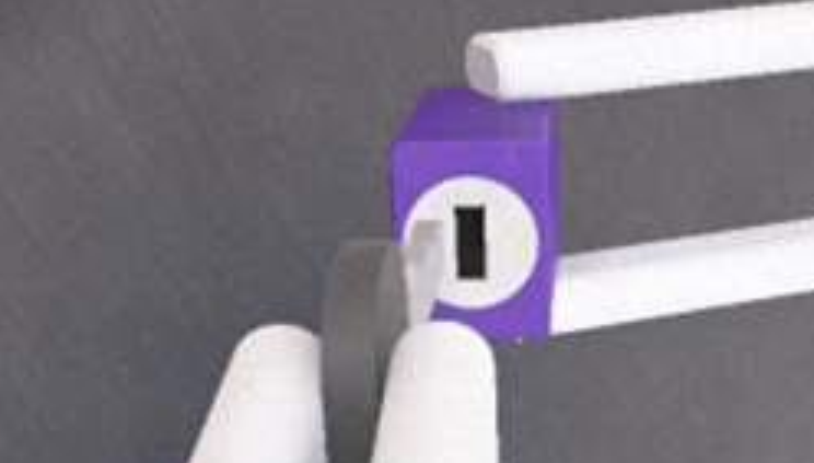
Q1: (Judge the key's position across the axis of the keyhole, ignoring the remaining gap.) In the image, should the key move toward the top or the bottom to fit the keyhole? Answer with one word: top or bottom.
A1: bottom
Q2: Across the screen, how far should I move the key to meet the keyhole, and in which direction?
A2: 2.9 mm to the right
